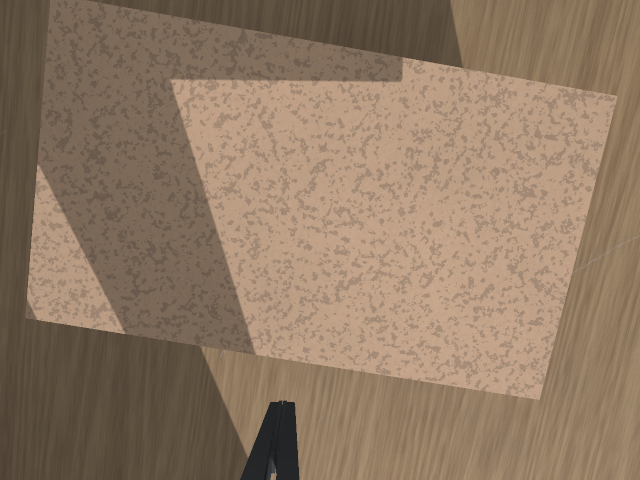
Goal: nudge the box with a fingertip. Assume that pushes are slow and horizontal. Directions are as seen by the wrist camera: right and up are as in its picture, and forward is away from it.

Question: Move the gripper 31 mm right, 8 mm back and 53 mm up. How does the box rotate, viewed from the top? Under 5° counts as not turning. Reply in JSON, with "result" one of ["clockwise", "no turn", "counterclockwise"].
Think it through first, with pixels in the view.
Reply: The push goes from (283, 409) to (387, 235).
In the view, it goes mostly up.
The center of mass is at (313, 195).
The push's line passes right of the center of mass.
Pushing up, right of the center of mass, turns it counterclockwise.
Answer: {"result": "counterclockwise"}

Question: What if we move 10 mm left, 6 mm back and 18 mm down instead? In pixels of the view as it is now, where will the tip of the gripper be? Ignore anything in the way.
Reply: (245, 479)

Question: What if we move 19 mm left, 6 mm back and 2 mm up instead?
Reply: (217, 411)
